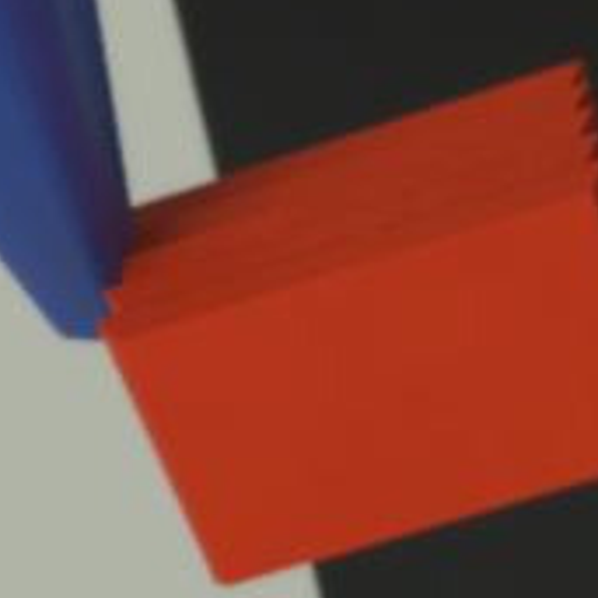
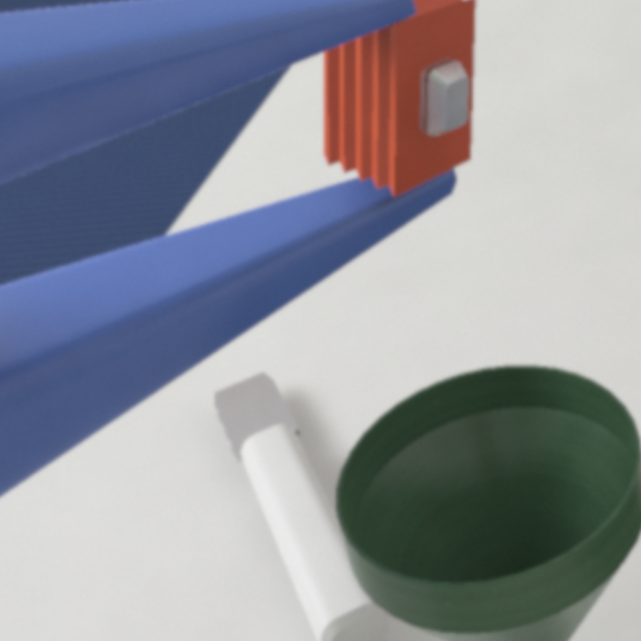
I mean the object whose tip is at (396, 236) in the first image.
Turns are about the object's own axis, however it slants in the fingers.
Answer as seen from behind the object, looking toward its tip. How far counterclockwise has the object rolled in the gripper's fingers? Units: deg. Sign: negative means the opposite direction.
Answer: 17.9
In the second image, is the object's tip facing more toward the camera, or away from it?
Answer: toward
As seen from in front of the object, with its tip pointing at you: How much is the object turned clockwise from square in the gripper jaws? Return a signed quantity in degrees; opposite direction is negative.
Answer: 17.9
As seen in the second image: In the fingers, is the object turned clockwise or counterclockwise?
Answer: clockwise
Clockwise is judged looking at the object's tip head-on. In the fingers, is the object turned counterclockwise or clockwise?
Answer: clockwise
